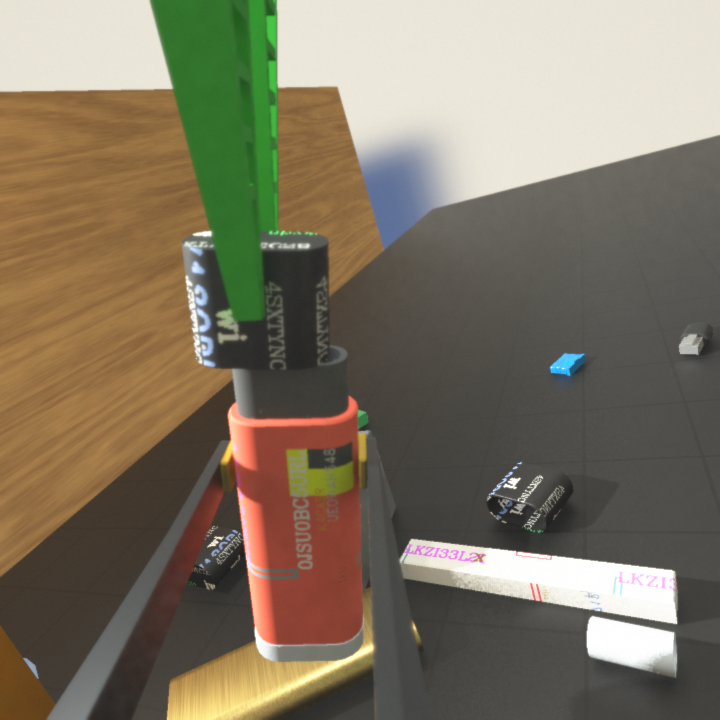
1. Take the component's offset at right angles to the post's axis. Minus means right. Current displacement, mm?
6.5 mm
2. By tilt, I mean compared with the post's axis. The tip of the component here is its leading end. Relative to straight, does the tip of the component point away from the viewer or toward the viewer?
away
